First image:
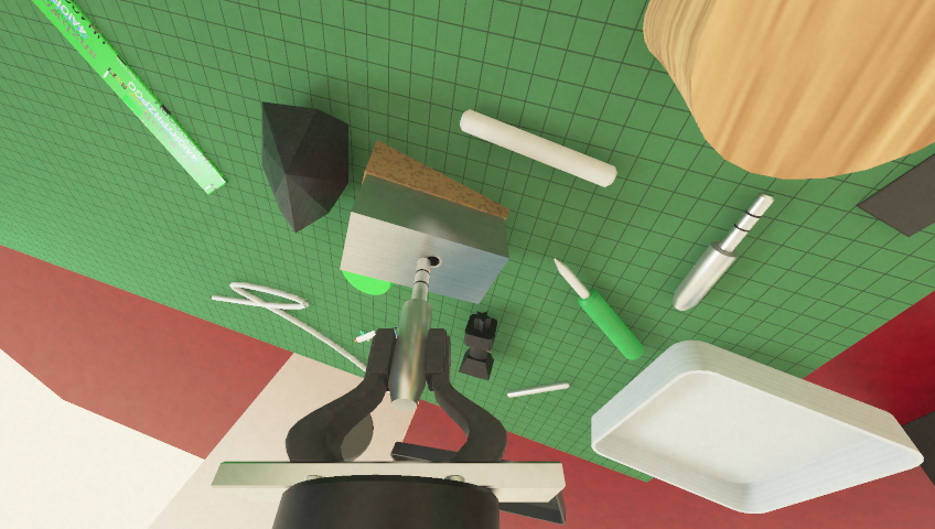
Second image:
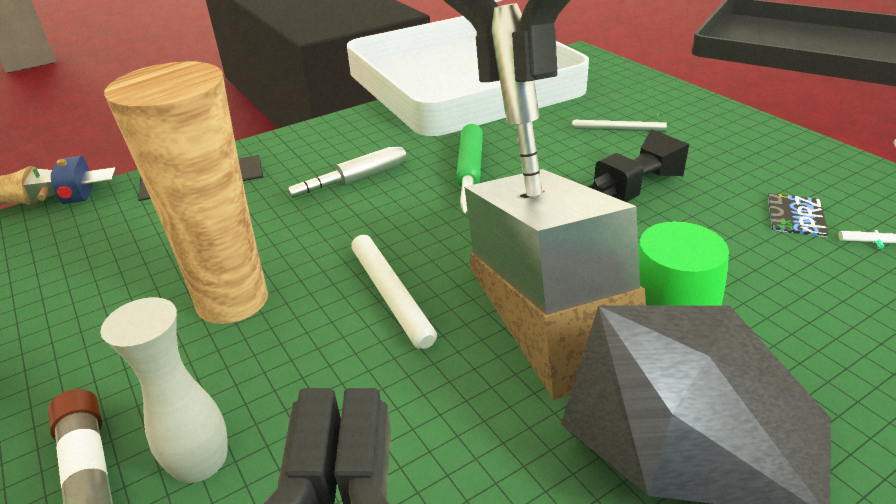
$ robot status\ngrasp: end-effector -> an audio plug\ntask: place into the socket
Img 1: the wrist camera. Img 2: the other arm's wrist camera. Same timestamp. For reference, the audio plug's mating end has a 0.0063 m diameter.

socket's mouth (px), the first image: (432, 261)
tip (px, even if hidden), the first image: (424, 261)
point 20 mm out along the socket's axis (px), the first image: (429, 293)
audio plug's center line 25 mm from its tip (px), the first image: (418, 299)
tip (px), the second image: (534, 195)
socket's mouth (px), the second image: (528, 195)
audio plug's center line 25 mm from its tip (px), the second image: (525, 132)
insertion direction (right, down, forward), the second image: [0.14, 0.93, 0.34]
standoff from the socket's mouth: 1 mm
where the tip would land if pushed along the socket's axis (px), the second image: (534, 196)
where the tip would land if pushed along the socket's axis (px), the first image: (424, 260)

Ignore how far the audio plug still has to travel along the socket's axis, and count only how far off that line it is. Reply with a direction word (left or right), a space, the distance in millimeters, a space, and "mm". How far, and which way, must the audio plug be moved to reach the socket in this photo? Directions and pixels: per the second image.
left 2 mm

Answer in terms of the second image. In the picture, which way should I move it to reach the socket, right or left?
left

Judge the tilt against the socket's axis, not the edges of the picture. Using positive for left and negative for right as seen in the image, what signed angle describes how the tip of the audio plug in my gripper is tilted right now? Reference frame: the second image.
-2.9°

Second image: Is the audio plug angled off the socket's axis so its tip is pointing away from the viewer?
yes

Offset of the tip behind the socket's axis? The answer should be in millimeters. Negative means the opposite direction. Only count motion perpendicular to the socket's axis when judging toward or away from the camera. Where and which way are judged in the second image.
-3
